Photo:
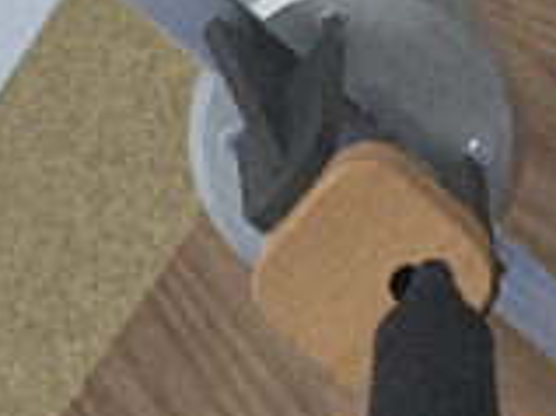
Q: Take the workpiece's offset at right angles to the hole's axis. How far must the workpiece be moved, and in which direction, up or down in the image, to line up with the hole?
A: 5.3 mm down

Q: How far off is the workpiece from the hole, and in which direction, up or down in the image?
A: 5.3 mm up

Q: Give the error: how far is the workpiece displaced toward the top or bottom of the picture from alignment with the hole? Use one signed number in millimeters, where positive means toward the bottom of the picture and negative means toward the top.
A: -5.3 mm

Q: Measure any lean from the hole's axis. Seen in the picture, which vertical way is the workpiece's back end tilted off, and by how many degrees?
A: Down, 6°

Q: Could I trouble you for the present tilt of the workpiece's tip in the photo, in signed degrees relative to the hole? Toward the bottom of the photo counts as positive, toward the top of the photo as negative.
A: -6°

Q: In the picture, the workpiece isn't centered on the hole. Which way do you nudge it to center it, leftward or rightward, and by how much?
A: Leftward, 3.1 mm

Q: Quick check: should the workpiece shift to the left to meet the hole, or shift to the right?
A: It should shift to the left.
